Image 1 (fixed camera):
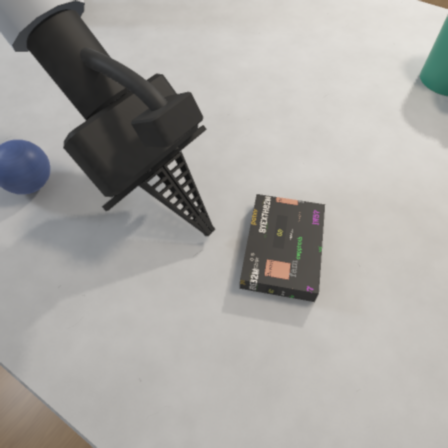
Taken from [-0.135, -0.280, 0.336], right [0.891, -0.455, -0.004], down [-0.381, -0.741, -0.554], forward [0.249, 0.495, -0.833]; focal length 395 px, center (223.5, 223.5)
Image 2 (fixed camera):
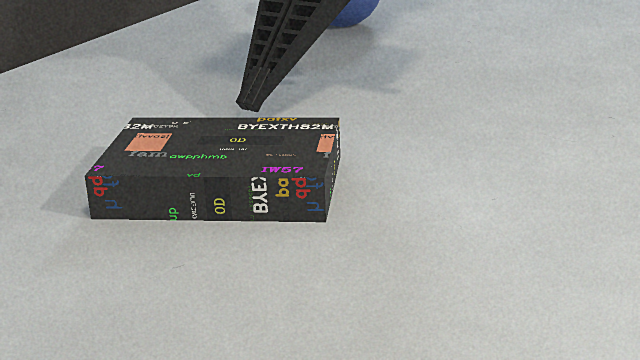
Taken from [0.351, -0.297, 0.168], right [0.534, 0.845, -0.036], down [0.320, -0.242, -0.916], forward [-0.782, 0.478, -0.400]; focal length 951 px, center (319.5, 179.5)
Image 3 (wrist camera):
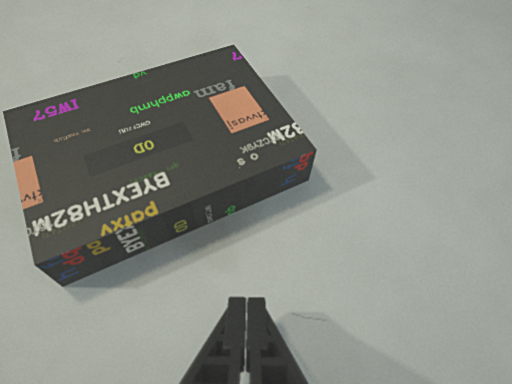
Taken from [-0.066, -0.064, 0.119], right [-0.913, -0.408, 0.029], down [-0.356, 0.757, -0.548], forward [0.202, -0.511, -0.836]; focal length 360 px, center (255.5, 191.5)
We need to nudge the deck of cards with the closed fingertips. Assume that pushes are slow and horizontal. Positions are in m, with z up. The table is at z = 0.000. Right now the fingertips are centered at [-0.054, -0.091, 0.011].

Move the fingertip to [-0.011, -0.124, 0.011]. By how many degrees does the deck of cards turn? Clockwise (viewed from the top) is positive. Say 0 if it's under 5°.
0
